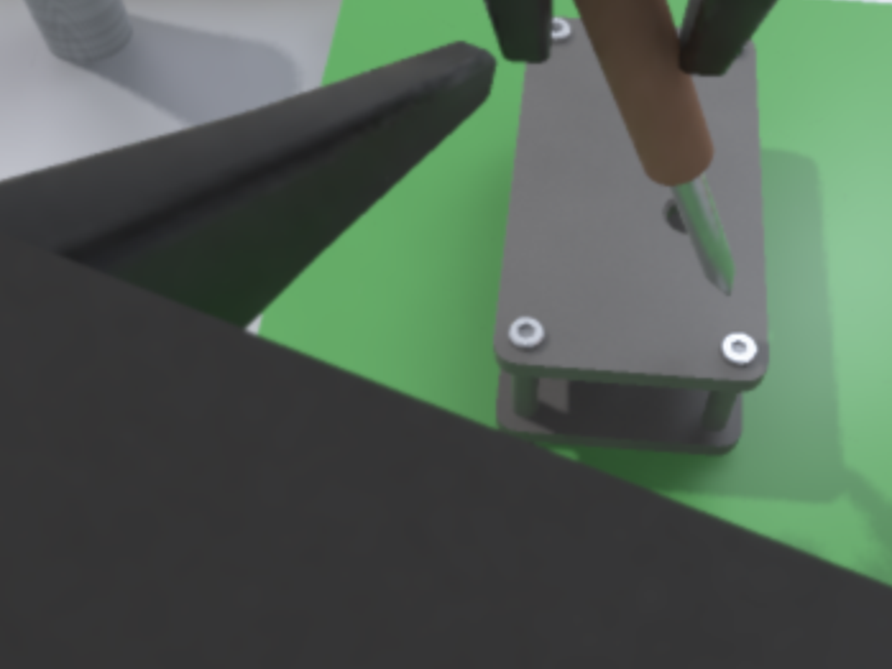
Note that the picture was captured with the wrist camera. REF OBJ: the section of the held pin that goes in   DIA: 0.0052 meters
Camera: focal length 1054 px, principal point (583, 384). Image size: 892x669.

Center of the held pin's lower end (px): (728, 294)
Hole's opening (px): (688, 214)
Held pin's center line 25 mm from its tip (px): (696, 205)
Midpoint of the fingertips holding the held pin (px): (615, 44)
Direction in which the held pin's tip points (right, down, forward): [0.31, 0.45, 0.84]
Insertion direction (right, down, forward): [-0.06, 0.51, 0.86]
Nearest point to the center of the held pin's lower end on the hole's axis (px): (696, 180)
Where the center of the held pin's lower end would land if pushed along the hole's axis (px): (719, 326)

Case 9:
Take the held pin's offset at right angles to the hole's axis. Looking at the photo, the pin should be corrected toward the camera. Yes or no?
No

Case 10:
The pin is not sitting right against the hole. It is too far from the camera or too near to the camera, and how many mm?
Too near to the camera, by 23 mm.

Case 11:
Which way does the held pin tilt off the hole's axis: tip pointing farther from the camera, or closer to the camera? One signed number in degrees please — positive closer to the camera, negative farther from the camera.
-8

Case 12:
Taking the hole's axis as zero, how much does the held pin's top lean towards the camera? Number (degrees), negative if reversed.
8

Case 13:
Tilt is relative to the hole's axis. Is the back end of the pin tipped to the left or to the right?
left

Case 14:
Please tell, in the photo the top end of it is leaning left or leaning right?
left
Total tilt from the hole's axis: 21°
